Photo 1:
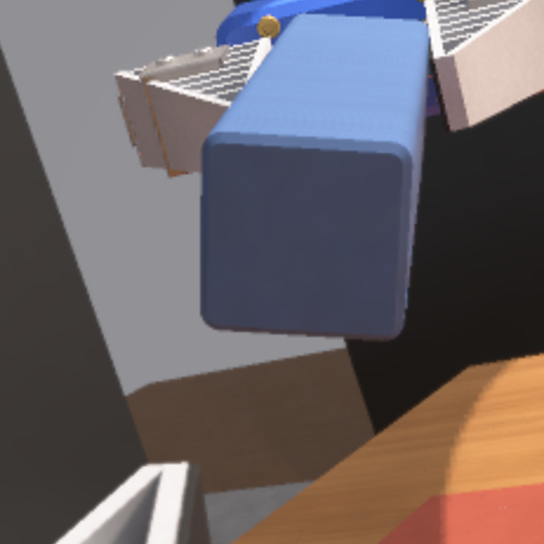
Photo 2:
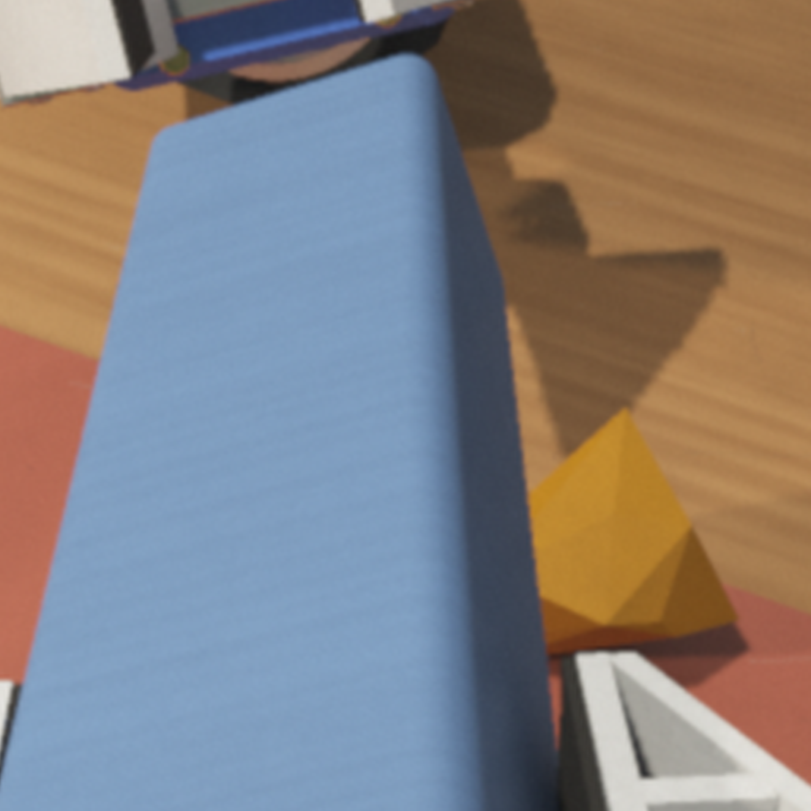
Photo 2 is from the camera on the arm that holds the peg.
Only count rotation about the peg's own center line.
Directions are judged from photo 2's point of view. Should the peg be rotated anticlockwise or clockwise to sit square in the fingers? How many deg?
Clockwise, 16°
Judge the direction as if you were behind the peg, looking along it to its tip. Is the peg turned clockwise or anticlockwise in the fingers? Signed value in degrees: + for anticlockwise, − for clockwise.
+16
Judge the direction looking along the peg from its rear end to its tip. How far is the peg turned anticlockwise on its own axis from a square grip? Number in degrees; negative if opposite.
+16
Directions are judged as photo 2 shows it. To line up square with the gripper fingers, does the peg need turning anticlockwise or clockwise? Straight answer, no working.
Clockwise
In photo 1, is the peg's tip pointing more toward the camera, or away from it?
Toward
